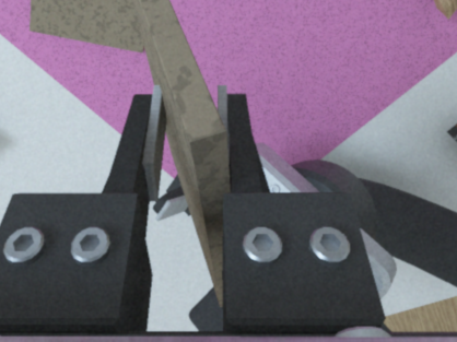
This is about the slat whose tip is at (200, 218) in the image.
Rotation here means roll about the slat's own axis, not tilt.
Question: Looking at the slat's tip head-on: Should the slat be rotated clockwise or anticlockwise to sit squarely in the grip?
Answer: Anticlockwise
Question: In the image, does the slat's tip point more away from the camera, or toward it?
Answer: Away
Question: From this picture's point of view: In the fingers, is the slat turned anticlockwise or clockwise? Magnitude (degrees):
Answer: 18° anticlockwise
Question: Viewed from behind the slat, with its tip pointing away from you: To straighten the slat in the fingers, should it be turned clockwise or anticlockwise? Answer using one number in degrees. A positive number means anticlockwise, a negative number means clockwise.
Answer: -18
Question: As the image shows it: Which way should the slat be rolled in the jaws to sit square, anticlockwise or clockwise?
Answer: Clockwise
